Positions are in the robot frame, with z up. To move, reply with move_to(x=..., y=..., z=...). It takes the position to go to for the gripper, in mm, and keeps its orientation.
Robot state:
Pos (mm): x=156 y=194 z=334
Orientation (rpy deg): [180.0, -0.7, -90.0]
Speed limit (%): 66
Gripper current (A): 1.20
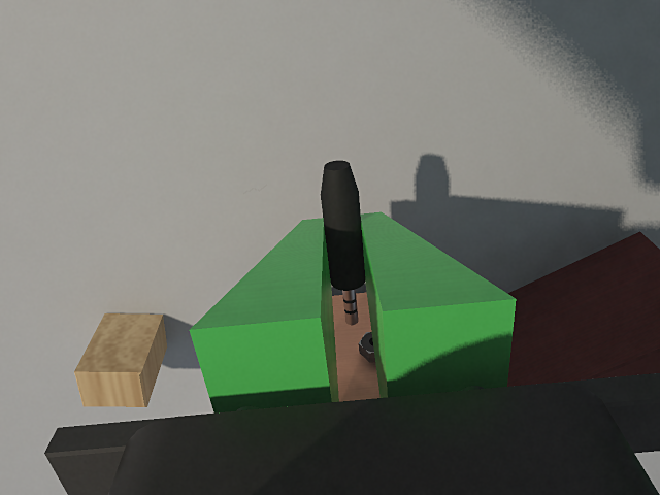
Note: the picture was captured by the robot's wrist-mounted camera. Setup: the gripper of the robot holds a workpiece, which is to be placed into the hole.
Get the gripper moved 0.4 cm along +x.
move_to(x=160, y=194, z=334)

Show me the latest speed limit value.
66%
